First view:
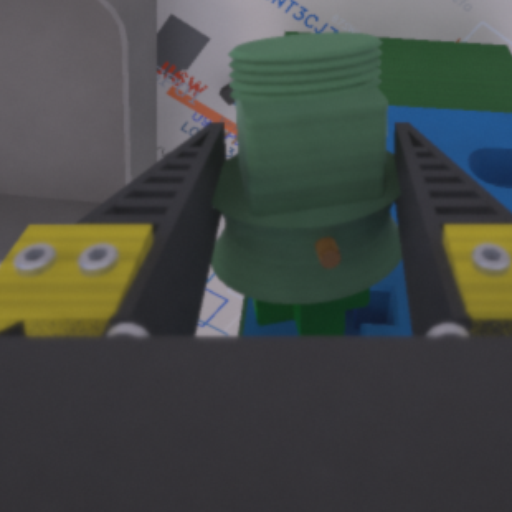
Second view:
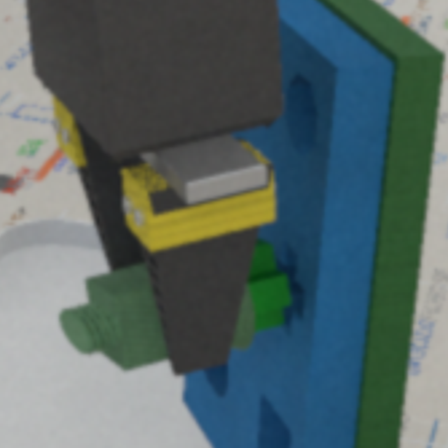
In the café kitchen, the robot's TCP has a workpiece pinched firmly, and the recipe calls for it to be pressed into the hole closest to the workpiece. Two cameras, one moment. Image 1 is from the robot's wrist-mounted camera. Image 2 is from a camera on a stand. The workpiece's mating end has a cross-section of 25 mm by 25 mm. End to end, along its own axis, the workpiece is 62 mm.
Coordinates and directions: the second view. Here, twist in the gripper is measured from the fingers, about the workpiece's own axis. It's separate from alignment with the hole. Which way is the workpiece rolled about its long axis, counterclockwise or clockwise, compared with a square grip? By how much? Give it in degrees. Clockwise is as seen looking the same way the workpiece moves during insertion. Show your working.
Across its tip, its midline runs from (266, 241) to (278, 318)
Square in the fingers, that would run from (270, 244) to (274, 315)
So it's rolled about 14° counterclockwise
Final answer: counterclockwise, 14°
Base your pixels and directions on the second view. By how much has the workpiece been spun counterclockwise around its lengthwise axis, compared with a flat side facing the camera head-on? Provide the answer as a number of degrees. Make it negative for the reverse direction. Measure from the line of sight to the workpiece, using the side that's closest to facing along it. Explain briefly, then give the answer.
Across its tip, its midline runs from (266, 241) to (278, 318)
Square to the camera, that would run from (262, 241) to (283, 319)
So it's rolled about 17° clockwise
Final answer: -17
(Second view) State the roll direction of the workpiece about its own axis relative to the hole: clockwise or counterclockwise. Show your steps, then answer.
Across its tip, its midline runs from (266, 241) to (278, 318)
Matched to the hole, that would run from (270, 244) to (274, 315)
So it's rolled about 14° counterclockwise
Final answer: counterclockwise
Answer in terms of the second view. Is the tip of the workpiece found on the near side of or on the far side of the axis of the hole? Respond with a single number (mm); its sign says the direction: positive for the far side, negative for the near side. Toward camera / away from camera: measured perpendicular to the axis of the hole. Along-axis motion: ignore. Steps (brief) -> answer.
The second view: tip at (272, 280), hole at (286, 288)
The first view: tip at (310, 301), hole at (340, 302)
Let g be the gap along the axis, d the offset away from the second view's camera, and s the offset downward in the second view
s ≈ -2.7 mm
In the second view it looks 3.8 mm out along the axis: 0.93 g + 0.35 d = 3.8
In the first view it looks -6.7 mm across the axis (right is positive): 0.83 d - 0.56 s = -6.7
Solving: g = 7.8 mm, d = -9.9 mm
Final answer: -9.9
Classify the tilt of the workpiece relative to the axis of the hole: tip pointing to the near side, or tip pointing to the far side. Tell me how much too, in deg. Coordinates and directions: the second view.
0°
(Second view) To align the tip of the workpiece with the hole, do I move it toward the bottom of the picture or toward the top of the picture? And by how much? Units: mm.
down, 2.7 mm
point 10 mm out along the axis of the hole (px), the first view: (343, 271)
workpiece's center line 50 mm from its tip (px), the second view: (112, 322)
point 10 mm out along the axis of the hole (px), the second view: (255, 291)
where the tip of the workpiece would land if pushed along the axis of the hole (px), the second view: (297, 277)
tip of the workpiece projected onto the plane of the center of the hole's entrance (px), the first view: (308, 326)
